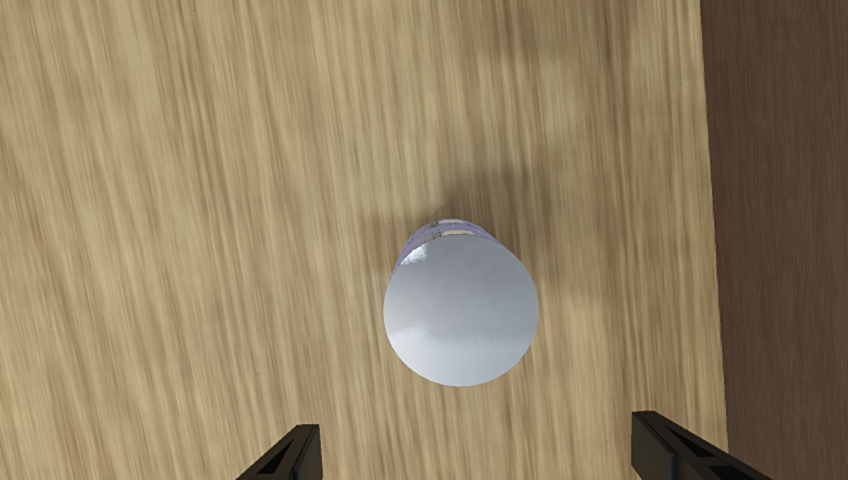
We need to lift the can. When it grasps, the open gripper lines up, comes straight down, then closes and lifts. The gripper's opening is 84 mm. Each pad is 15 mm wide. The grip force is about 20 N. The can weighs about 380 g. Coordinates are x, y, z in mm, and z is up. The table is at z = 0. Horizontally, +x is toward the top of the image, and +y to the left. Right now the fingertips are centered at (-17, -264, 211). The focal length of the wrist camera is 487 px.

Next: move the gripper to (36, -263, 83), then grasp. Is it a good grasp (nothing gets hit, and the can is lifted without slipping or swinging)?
No.
